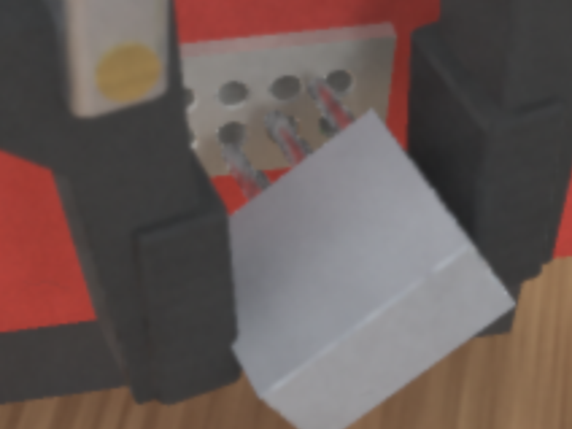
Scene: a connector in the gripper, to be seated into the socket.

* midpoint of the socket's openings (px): (259, 112)
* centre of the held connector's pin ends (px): (264, 148)
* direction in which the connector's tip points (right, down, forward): [-0.40, -0.69, 0.60]
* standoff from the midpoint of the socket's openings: 3.0 mm
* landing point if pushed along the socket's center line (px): (258, 127)
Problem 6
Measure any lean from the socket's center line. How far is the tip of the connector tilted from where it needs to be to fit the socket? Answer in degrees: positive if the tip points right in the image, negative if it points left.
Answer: -12°
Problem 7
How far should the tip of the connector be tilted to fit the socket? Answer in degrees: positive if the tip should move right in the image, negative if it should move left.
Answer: +12°
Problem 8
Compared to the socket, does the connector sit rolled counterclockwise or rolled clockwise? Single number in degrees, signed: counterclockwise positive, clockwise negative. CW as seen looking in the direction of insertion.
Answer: 32
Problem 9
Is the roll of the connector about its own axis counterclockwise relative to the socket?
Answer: yes
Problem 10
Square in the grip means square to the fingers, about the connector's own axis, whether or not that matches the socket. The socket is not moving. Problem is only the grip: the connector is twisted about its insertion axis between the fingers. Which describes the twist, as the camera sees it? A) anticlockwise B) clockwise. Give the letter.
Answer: A
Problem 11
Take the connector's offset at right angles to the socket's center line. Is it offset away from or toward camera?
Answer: Away
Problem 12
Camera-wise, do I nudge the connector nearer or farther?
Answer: nearer
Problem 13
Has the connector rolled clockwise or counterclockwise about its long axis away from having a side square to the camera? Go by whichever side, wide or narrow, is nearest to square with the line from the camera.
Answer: counterclockwise
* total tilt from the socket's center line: 12°
